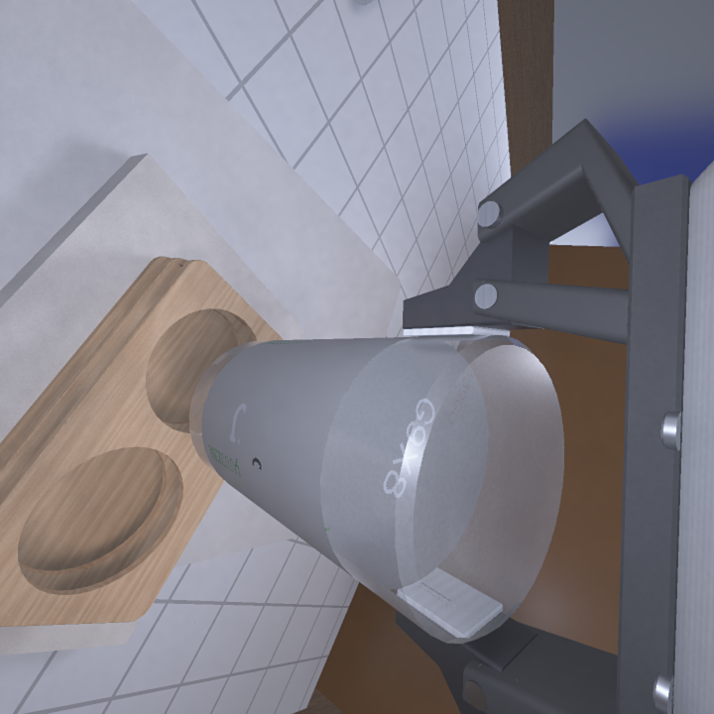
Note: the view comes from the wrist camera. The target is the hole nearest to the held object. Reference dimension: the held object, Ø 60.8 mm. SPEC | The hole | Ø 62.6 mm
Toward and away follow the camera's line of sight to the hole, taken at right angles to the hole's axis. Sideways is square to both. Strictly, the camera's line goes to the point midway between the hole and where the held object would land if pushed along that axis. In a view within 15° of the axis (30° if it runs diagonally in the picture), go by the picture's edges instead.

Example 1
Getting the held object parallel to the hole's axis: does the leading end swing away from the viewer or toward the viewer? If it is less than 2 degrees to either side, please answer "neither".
toward
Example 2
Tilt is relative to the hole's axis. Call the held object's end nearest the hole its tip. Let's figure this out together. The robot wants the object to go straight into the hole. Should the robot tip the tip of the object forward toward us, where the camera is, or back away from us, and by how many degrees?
Forward toward us, 19 degrees.
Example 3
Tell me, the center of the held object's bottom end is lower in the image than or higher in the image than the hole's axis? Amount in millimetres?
8.1 mm lower
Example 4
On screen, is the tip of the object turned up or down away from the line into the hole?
down
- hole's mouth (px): (210, 372)
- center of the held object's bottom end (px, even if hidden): (261, 411)
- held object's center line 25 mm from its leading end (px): (291, 420)
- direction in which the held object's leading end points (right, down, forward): [-0.64, -0.02, 0.77]
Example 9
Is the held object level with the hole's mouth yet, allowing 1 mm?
no
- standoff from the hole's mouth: 41.2 mm
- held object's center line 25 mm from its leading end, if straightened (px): (304, 428)
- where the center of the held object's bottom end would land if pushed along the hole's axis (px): (205, 387)
